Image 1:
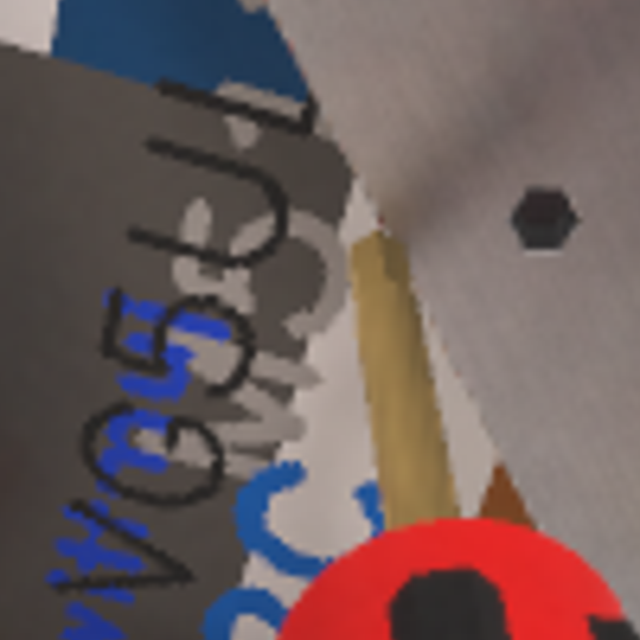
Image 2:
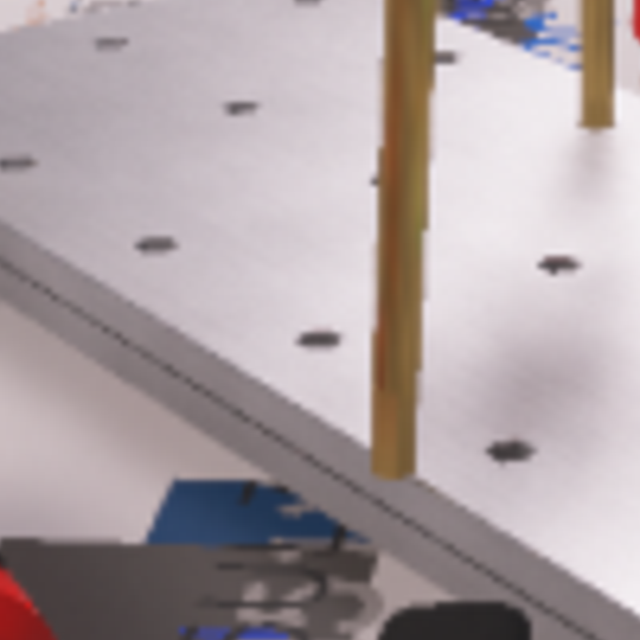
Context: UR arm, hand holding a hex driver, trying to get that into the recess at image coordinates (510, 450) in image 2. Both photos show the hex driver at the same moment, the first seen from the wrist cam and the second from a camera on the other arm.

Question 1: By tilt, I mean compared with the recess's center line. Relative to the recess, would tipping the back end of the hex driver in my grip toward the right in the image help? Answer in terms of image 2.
No
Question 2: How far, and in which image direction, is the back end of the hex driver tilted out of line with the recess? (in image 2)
4° to the right
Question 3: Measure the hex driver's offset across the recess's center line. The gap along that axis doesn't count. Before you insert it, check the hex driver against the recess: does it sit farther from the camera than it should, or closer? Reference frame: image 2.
Closer
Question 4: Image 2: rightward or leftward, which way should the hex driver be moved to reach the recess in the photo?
rightward
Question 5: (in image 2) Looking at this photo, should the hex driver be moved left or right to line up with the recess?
It should be moved right.
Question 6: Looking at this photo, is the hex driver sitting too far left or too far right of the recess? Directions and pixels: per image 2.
It's sitting too far left.
